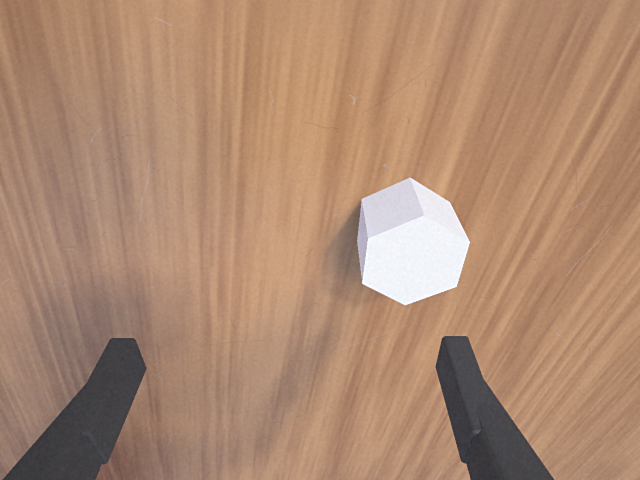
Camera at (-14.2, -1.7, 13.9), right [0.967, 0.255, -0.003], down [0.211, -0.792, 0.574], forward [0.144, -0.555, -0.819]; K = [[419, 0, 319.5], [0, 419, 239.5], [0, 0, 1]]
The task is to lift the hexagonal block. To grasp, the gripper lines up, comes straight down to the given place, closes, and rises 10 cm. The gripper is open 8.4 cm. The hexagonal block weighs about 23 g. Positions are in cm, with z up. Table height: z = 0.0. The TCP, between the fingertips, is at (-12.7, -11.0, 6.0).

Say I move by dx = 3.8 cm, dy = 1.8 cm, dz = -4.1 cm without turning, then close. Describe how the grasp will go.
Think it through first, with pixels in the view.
Open fingertips: (294, 246) and (532, 244)
Their height above the table: 1.8 cm
Way in: clear.
The fingers overlap it by 0.8 cm from their tips.
Width at the pads: 3.3 cm
Once gripped, the pads press on it head-on.
Weight: about 23 g
Center of mass: (407, 241), 0.2 cm horizontally from the middle of where it's gripped
The pads can hold that.
Answer: It's held firmly, and lifts cleanly.

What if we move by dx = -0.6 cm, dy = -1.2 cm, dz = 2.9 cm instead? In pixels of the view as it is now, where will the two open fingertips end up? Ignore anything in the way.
(71, 476) and (419, 475)

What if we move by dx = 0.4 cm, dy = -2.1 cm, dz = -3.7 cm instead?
(184, 313) and (402, 312)

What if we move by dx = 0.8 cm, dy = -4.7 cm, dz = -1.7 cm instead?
(177, 400) and (397, 399)
